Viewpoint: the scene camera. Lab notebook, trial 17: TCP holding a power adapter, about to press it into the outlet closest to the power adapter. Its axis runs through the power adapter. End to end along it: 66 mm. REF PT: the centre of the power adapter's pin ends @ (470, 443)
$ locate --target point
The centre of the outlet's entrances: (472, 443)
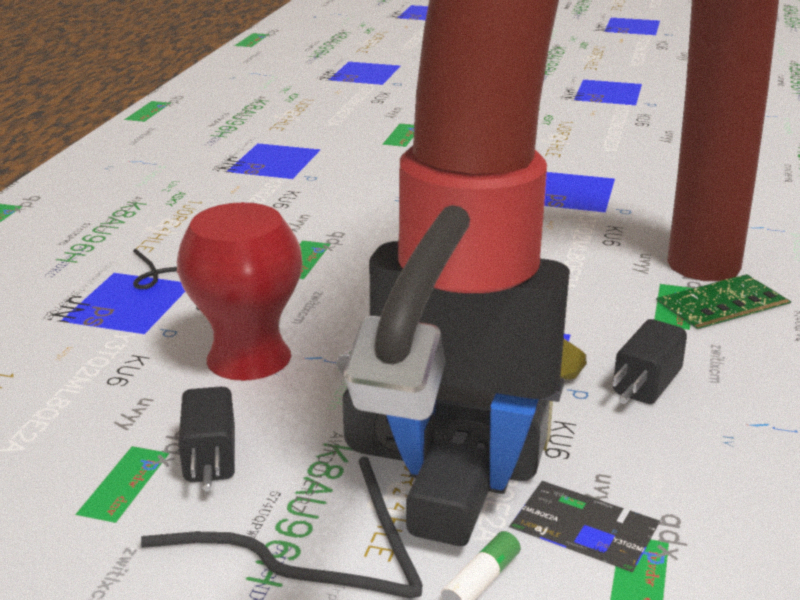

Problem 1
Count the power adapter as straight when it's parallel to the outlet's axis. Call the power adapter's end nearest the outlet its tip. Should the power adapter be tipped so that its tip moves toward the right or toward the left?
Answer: Its tip should move toward the left.
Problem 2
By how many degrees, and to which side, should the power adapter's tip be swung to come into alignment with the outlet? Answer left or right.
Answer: 2 degrees, left
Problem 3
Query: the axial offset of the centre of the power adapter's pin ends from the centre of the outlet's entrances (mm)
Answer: 2.0
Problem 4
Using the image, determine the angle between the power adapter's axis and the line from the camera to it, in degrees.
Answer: 40
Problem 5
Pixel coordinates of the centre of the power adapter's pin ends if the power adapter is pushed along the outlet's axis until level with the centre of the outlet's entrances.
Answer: (471, 441)
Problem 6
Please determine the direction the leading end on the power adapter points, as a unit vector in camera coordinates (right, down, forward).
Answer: [0.31, -0.48, 0.82]
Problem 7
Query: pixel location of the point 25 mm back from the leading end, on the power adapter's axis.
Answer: (458, 471)
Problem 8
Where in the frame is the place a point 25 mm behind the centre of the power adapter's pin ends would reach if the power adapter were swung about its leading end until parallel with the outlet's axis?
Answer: (460, 471)
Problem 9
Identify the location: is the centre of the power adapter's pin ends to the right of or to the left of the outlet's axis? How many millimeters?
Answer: 0.6 mm left
